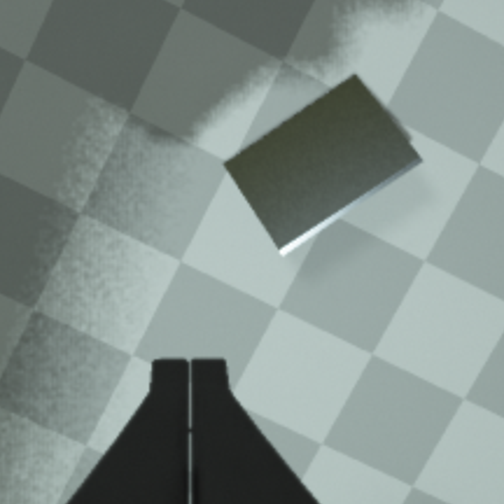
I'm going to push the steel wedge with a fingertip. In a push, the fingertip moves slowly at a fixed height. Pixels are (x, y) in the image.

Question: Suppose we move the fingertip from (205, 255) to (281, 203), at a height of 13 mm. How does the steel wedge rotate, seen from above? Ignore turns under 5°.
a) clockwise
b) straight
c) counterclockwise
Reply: b
